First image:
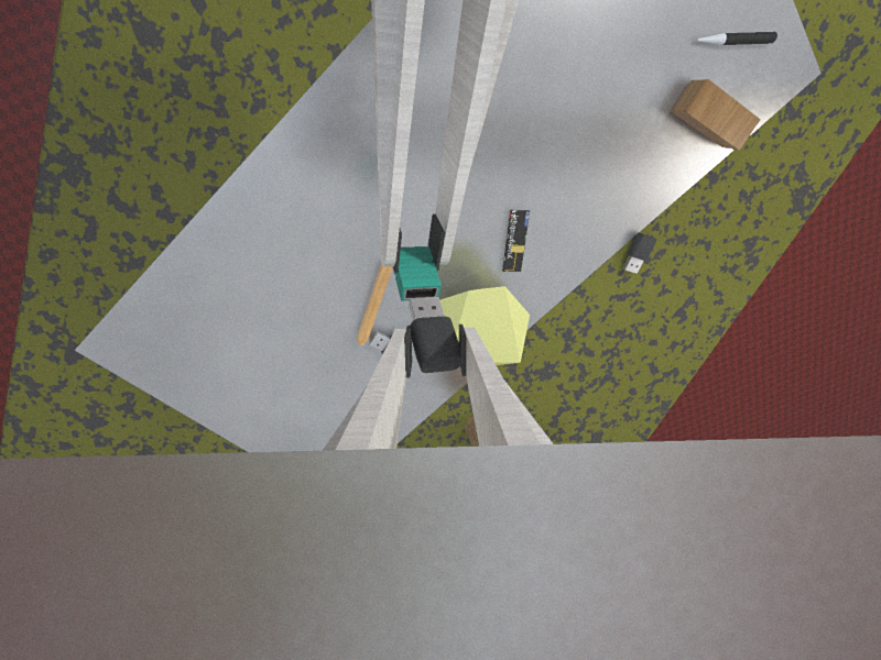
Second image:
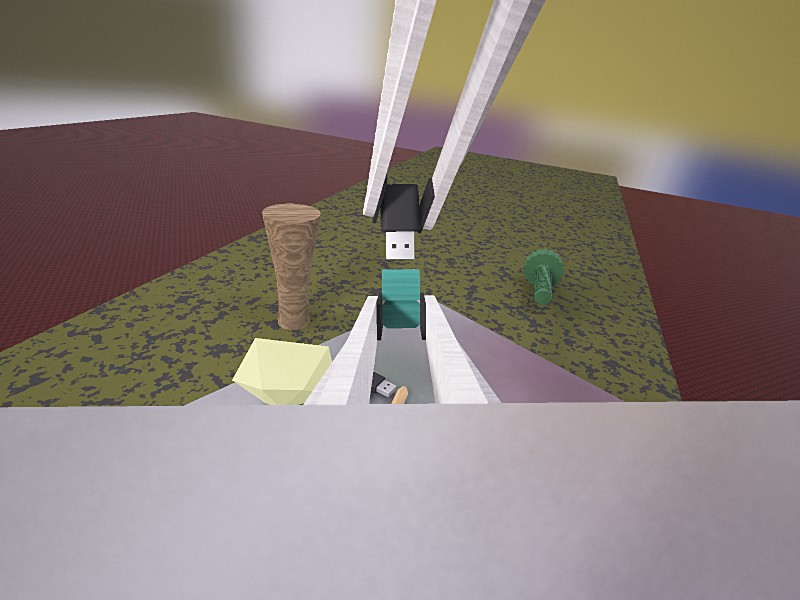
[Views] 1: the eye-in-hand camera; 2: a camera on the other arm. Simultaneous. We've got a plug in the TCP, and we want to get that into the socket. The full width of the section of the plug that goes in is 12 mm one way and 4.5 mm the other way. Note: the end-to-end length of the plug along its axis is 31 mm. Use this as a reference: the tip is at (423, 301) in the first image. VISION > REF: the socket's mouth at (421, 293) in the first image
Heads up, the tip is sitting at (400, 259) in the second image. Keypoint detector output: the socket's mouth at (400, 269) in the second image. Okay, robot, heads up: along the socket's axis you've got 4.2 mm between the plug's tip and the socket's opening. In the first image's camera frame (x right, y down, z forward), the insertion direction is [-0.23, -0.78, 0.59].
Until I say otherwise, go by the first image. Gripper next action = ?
It's lined up and straight, so push it straight in.
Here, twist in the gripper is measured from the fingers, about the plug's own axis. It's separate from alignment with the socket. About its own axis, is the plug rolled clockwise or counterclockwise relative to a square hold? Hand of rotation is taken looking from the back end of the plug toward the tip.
clockwise
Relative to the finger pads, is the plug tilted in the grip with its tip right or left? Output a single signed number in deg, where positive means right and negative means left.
-12
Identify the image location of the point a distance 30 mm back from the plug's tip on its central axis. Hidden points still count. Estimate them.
(441, 362)
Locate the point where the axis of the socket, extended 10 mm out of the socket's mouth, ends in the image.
(426, 312)
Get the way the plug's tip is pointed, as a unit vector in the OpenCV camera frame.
[-0.23, -0.78, 0.59]
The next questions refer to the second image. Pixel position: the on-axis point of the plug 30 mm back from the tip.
(399, 188)
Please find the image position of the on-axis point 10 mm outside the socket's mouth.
(400, 246)
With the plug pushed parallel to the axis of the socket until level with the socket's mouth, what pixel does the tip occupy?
(400, 269)
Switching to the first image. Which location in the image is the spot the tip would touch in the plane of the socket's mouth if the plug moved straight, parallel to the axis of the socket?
(421, 293)
